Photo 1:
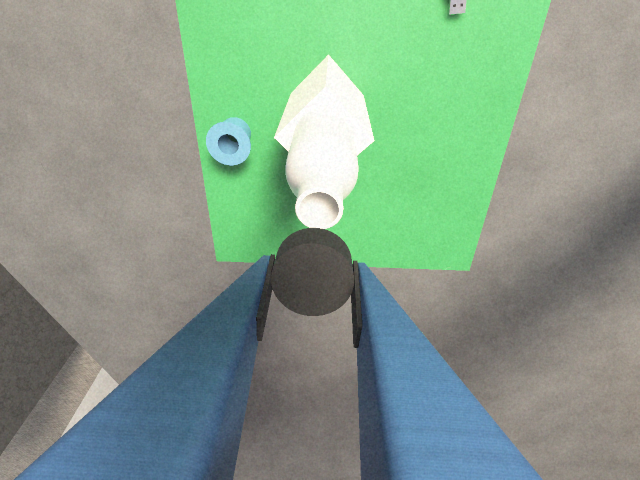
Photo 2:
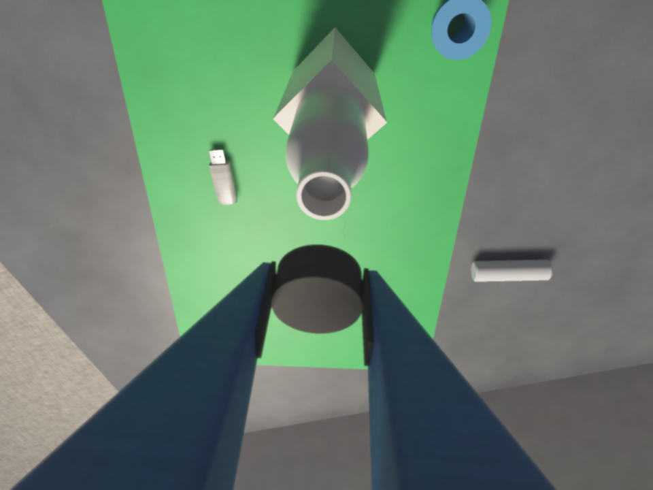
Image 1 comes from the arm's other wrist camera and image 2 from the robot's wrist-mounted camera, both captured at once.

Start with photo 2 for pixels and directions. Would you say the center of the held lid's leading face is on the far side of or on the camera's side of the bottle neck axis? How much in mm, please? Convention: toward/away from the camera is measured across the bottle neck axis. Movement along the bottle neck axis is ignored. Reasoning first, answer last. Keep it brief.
Photo 2: leading end at [319, 273], bottle neck at [323, 196]
Photo 1: leading end at [313, 262], bottle neck at [319, 209]
Let g be the gap along the axis, d the offset away from photo 2's camera, and s the offset to the right in photo 2
s ≈ 0.6 mm
In photo 2 it looks 23.3 mm out along the axis: 0.47 g + 0.88 d = 23.3
In photo 1 it looks 17.9 mm out along the axis: 0.49 g - 0.87 d - 0.01 s = 17.9
Solving: g = 42.9 mm, d = 3.6 mm
Answer: 3.6 mm to the far side

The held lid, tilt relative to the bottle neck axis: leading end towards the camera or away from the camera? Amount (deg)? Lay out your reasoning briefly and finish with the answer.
Leading end at [319, 273]
10 mm back along its center line: [317, 299]
If it were straight, that would be at [317, 295]
The difference has a component of 4.7 px away from the camera
At about 2.66 px/mm, that's 4.7 / 2.66 = 1.8 mm
Its tail end leans asin(1.8 / 10) = 10° that way, so its leading end points towards the camera
Answer: 10° towards

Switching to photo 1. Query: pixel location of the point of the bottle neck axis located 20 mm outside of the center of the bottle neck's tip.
[317, 235]

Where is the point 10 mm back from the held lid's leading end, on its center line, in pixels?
[312, 276]

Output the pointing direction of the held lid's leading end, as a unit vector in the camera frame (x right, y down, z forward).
[0.02, -0.40, 0.91]

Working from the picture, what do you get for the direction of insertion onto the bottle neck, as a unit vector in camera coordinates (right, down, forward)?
[0.03, -0.56, 0.83]

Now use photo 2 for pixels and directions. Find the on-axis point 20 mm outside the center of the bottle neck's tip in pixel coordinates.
[321, 224]

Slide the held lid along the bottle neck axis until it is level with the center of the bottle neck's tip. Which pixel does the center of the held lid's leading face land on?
[324, 205]

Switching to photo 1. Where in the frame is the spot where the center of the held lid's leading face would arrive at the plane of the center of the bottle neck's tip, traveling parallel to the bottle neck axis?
[318, 202]
